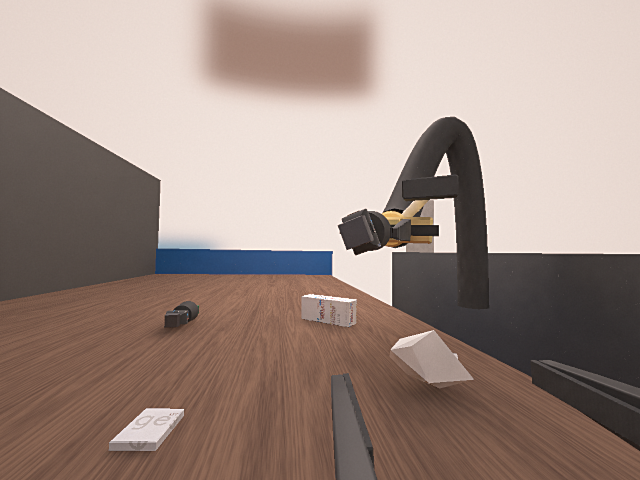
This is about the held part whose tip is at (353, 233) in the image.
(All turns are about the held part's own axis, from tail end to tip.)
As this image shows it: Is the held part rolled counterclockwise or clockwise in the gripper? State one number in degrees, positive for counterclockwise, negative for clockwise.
22
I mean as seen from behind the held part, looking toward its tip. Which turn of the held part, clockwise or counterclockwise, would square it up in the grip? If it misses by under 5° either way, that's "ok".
counterclockwise
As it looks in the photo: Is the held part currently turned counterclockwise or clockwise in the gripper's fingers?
counterclockwise
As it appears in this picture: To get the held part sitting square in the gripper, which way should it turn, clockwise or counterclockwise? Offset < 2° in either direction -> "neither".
clockwise
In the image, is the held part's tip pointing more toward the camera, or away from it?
toward
